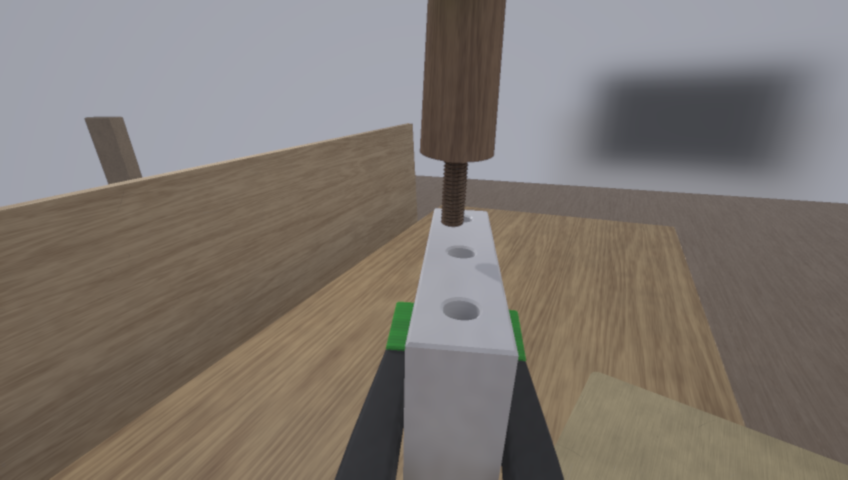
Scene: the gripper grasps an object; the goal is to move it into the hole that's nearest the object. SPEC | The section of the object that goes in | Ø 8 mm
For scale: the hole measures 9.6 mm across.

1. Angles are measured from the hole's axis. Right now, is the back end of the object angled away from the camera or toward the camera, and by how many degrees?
Toward the camera, 6 degrees

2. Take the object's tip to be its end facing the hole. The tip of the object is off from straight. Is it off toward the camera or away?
away

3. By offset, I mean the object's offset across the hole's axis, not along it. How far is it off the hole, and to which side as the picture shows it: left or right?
4 mm to the left
